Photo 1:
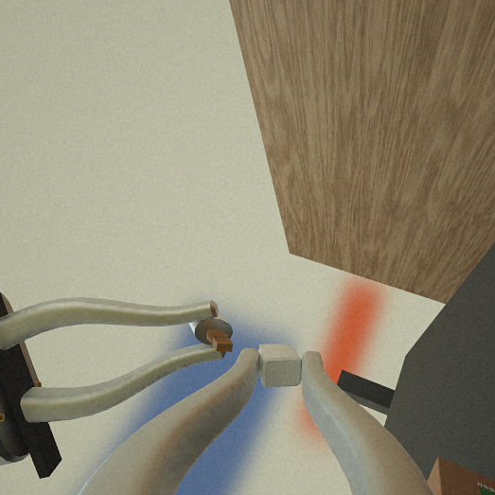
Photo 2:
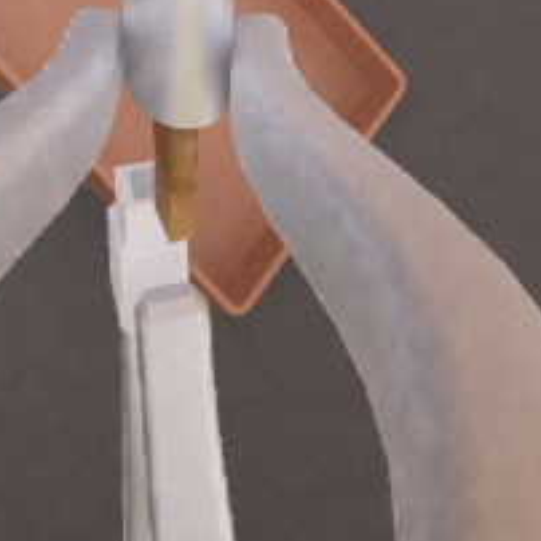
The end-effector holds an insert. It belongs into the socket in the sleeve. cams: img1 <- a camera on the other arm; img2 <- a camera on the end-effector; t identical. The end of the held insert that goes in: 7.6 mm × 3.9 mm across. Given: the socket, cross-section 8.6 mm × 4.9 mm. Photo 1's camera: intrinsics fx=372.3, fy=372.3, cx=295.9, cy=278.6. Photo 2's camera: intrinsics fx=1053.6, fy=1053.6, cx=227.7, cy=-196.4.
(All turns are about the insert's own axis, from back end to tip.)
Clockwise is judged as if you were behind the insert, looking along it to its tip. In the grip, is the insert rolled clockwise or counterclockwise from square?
Counterclockwise
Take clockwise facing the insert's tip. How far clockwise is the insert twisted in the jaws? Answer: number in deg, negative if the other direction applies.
21
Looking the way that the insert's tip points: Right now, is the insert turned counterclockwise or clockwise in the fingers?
Counterclockwise
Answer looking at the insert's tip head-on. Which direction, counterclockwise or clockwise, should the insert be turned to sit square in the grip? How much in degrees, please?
21° counterclockwise
